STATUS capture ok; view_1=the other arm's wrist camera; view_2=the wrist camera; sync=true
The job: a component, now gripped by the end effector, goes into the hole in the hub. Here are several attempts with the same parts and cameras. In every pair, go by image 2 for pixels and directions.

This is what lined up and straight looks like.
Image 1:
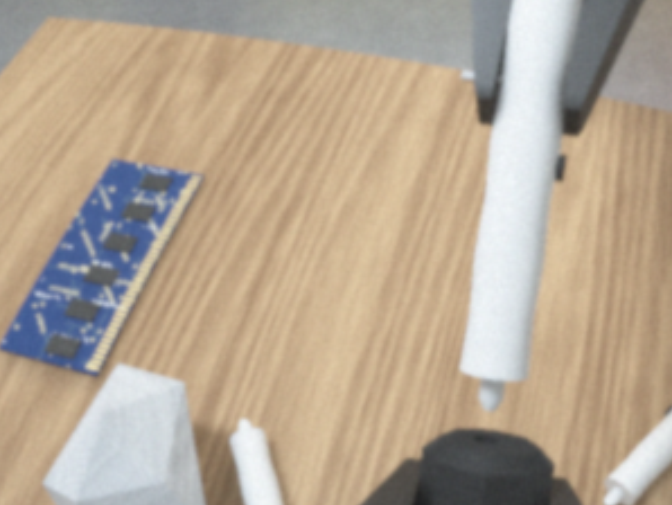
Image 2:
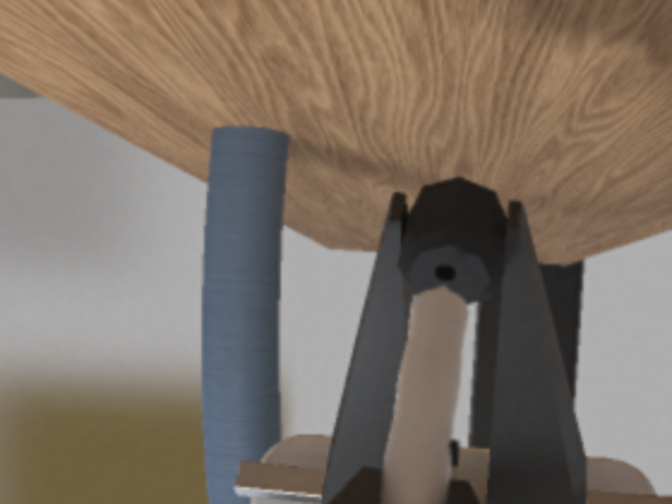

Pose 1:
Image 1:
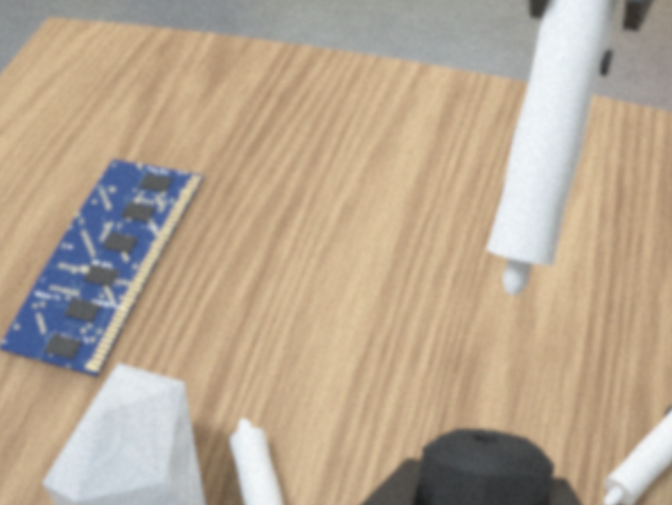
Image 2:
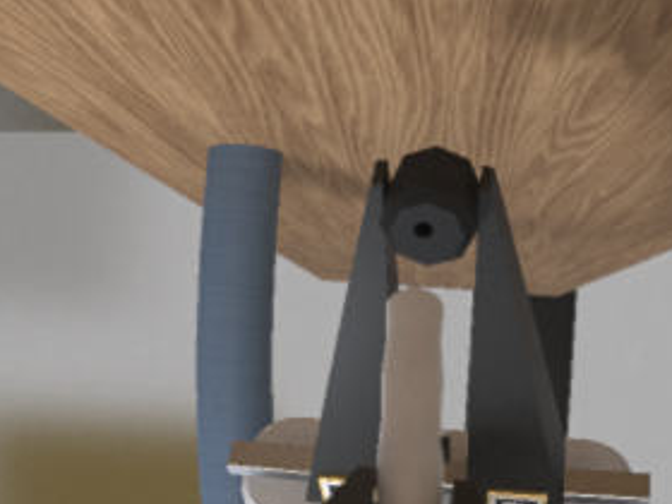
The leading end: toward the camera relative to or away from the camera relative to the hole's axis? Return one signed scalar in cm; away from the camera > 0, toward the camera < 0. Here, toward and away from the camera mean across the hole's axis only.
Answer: -0.3

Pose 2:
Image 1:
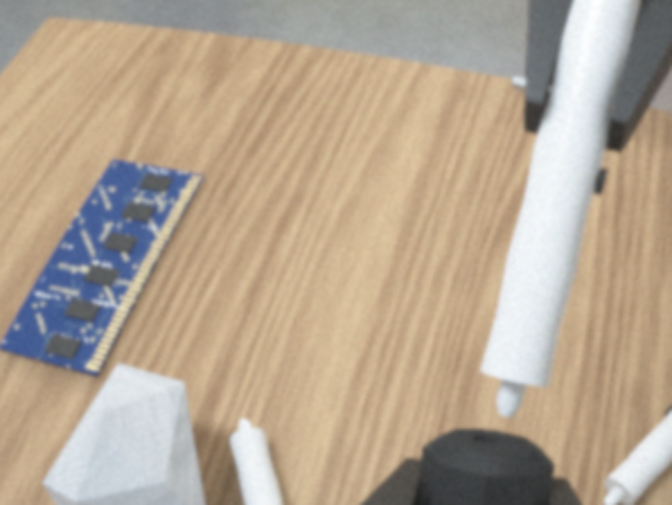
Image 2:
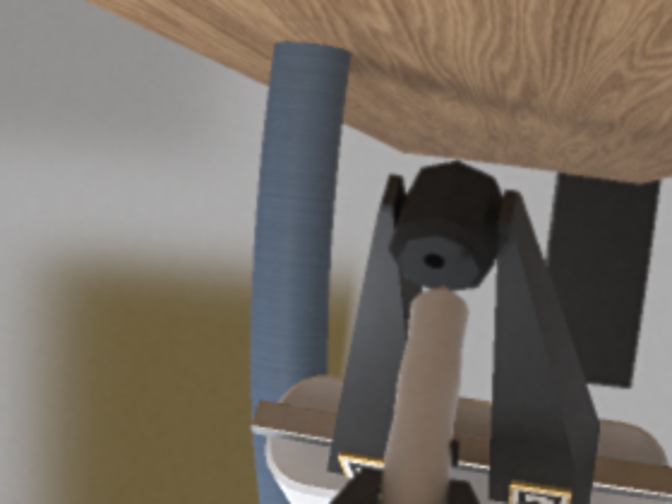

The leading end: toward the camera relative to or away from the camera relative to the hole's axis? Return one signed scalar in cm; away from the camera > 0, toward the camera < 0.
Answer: 0.2

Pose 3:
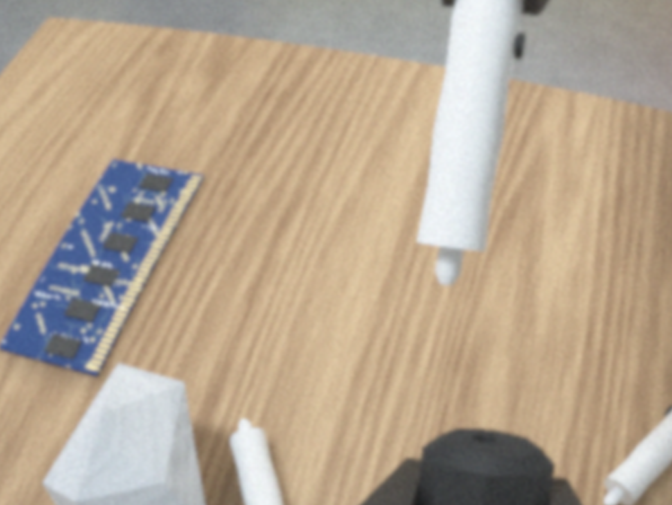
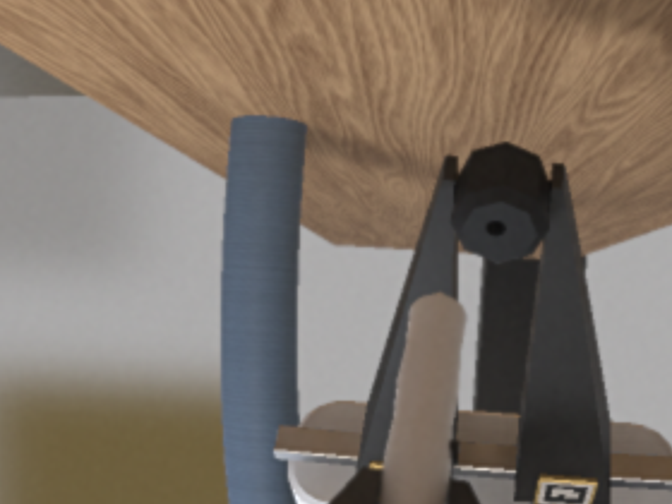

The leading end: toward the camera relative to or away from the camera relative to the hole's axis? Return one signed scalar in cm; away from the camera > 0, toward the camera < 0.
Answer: 0.0
